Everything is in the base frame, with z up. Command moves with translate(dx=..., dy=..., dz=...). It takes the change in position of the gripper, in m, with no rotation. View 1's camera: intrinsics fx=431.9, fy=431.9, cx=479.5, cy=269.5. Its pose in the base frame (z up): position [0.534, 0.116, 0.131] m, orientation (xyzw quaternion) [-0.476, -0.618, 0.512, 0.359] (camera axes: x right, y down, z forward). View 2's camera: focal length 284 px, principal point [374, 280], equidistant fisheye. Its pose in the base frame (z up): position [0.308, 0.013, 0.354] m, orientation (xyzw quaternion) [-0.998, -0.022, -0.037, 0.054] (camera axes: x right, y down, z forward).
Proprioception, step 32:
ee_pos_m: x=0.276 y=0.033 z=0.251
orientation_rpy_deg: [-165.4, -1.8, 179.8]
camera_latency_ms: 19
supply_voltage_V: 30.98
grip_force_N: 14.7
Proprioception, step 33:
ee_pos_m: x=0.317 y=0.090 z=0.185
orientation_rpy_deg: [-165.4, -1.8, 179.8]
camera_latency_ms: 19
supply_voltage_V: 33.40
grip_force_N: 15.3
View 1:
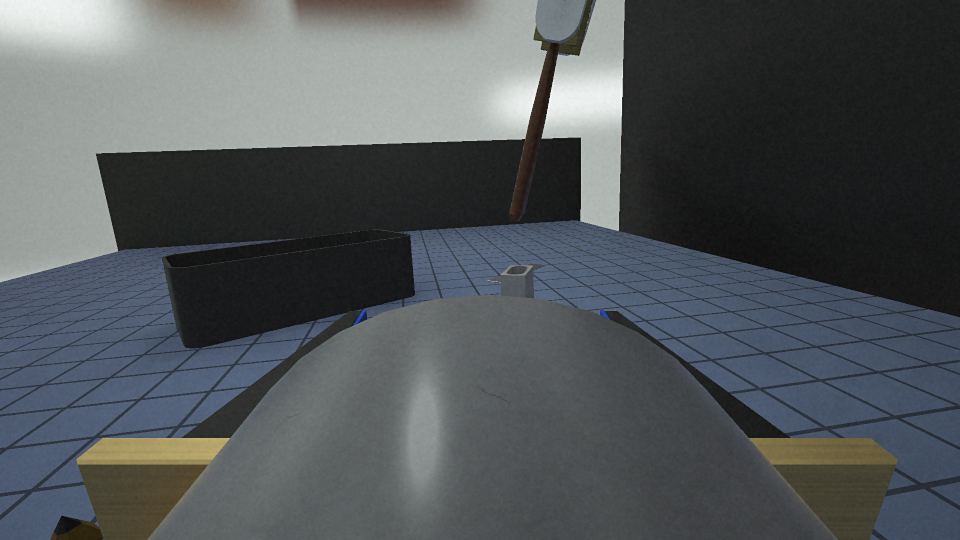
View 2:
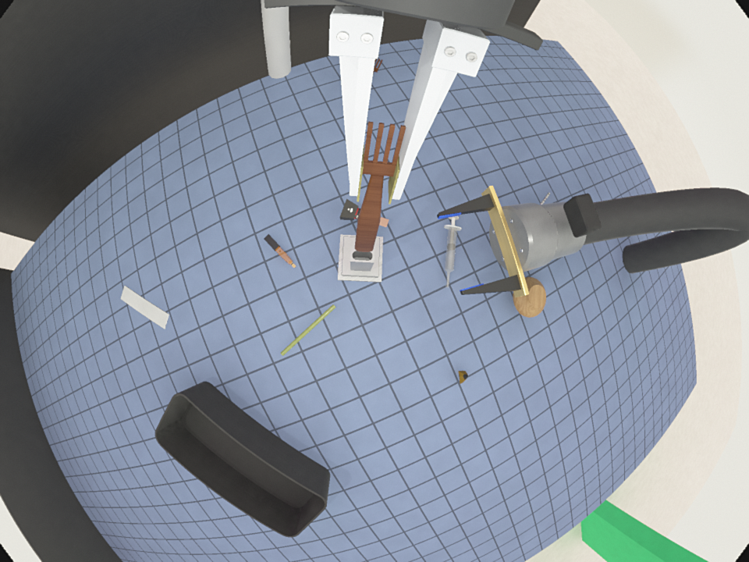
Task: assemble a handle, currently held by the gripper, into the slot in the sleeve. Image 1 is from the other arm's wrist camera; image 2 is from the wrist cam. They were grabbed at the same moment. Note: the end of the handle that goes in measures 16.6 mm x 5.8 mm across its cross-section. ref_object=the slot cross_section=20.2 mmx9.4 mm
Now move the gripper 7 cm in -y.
translate(dx=0.000, dy=-0.070, dz=0.000)

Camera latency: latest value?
19 ms

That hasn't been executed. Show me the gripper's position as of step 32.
x=0.276 y=0.033 z=0.251
